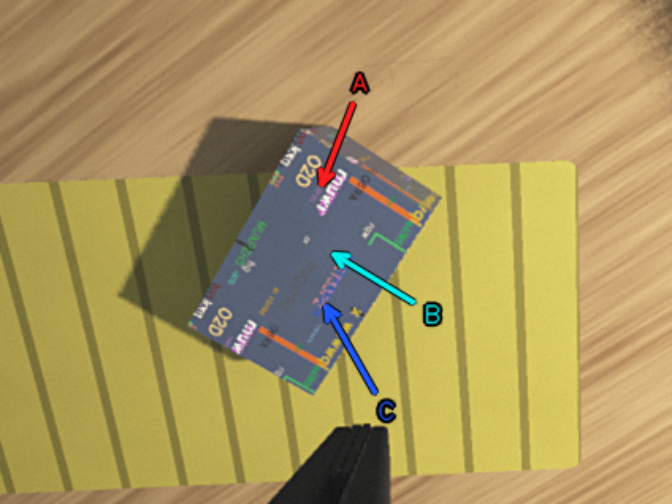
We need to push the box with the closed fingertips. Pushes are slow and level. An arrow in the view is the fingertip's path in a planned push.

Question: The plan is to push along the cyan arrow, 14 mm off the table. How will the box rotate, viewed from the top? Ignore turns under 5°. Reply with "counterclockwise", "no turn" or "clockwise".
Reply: no turn
